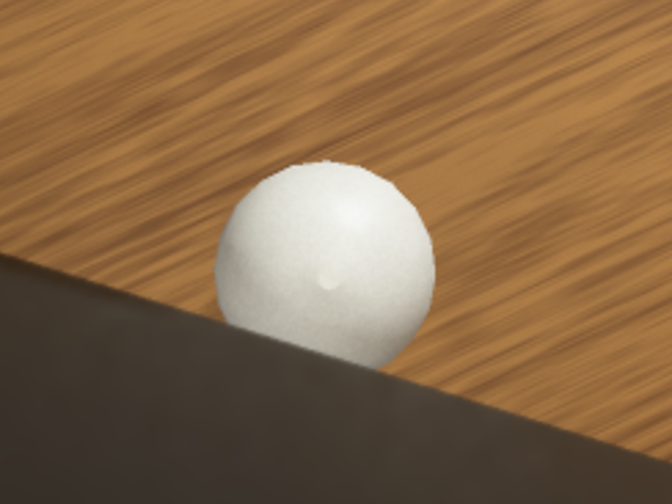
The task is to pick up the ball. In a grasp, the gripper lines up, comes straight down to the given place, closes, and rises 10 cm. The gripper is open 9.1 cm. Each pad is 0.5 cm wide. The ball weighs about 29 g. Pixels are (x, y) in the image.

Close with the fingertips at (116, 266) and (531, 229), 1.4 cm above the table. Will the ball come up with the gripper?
Yes
